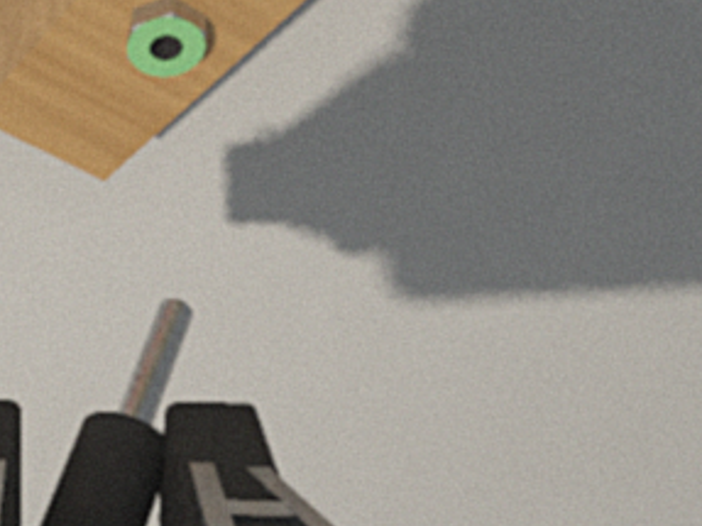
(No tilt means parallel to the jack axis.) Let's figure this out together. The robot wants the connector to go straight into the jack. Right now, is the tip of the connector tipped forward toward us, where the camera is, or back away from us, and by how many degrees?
Back away from us, 3 degrees.
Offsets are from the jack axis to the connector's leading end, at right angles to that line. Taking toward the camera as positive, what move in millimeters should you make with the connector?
1.4 mm
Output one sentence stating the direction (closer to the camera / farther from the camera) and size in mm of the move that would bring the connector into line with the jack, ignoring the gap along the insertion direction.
Move it 1.4 mm closer to the camera.
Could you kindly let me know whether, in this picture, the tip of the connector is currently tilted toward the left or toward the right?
The tip is tilted toward the right.
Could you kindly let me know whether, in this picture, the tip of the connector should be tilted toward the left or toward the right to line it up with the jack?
The tip should be tilted toward the left.
